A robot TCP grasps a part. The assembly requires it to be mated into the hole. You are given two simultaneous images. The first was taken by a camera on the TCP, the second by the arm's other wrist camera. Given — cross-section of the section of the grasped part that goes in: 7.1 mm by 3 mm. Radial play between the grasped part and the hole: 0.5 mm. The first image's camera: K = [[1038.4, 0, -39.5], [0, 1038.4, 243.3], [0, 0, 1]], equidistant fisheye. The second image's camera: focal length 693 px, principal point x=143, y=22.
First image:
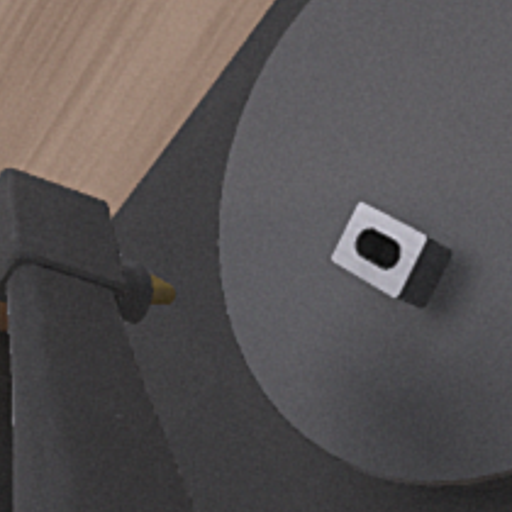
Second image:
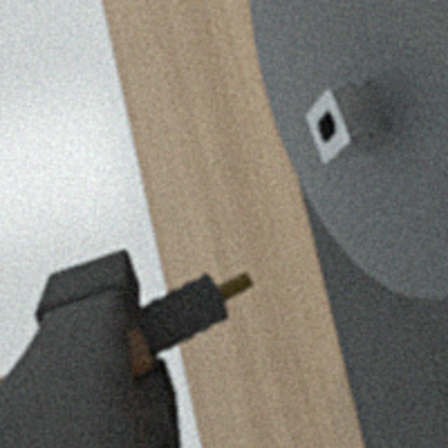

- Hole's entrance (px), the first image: x=377, y=248
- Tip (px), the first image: x=160, y=289
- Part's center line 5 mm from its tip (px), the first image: x=135, y=289
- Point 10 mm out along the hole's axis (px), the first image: x=339, y=230
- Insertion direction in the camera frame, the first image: [0.81, 0.25, 0.54]
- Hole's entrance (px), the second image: x=326, y=127
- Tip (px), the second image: x=245, y=281
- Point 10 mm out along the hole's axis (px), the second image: x=274, y=139
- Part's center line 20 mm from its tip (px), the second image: x=150, y=330
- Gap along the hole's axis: 17.7 mm
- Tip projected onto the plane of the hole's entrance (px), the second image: x=333, y=258
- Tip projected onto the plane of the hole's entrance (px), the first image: x=236, y=313
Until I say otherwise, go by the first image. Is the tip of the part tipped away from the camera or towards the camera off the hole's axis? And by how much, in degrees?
Away, 3°
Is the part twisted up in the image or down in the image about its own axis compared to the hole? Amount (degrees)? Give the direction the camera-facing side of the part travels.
Up, 3°
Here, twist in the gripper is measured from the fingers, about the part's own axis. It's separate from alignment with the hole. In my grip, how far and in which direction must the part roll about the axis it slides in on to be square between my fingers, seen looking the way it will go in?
27° clockwise
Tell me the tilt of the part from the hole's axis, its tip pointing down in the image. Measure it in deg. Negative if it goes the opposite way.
-12
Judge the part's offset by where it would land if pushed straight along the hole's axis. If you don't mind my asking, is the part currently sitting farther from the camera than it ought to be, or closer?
farther
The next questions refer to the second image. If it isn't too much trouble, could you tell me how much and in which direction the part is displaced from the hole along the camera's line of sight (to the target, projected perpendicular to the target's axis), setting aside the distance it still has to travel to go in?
15.5 mm away from the camera
